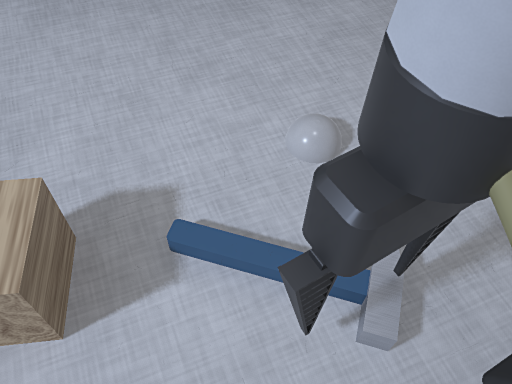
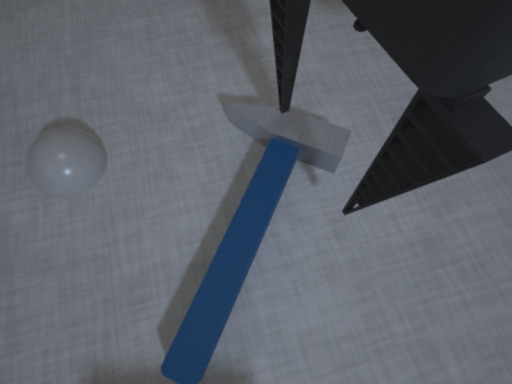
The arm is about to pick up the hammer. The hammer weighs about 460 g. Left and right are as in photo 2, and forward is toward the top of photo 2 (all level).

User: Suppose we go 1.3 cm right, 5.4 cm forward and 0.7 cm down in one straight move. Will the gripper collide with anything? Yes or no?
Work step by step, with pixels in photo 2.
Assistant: Path of the gripper's tip: [313, 157] to [322, 103]
Height above the table: 3.1 cm to 2.4 cm
Nothing is in the way.
Answer: No
